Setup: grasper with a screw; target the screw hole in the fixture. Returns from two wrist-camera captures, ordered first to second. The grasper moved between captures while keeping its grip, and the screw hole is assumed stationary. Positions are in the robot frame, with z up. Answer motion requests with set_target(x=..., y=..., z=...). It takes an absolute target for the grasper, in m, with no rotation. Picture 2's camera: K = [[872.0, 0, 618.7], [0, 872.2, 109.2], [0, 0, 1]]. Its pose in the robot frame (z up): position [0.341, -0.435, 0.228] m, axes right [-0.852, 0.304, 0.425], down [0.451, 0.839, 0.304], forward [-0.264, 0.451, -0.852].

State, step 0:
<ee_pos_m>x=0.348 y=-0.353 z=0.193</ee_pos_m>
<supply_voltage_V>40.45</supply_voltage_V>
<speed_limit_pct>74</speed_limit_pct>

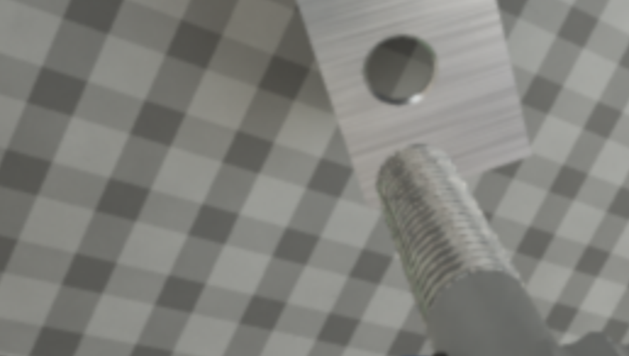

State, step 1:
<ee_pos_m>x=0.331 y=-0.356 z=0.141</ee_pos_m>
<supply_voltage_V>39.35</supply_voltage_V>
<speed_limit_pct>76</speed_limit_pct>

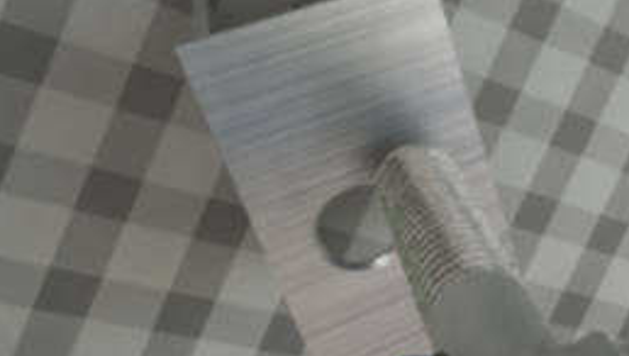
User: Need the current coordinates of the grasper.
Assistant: x=0.331 y=-0.356 z=0.141
